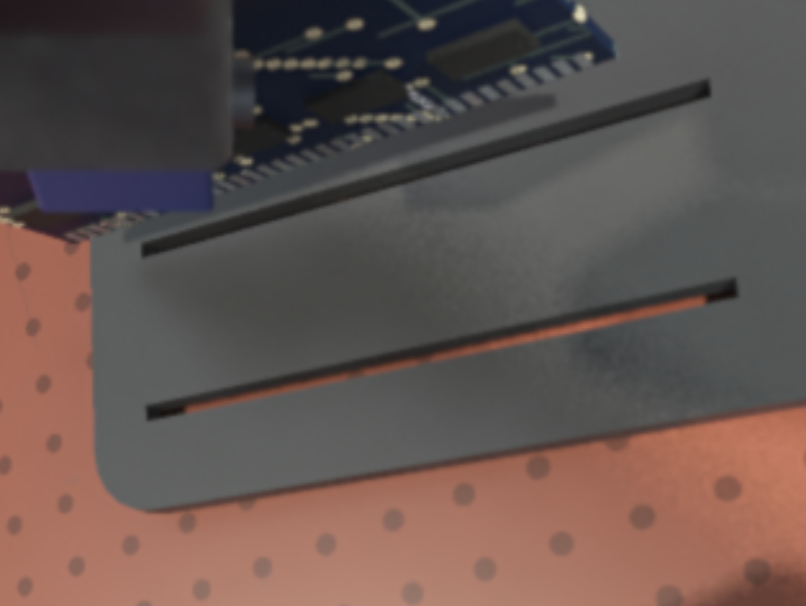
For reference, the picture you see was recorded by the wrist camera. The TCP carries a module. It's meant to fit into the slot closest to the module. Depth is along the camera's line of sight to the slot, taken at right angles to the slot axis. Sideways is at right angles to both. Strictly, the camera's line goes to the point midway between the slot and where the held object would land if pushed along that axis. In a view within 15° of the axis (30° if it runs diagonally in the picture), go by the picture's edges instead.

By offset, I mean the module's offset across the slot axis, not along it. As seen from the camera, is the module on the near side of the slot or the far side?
far
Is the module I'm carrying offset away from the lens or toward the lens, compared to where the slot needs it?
It's offset away from the lens.
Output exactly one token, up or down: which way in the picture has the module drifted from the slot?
down
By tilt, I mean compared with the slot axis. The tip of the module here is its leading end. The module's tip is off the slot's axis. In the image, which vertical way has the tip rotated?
Up
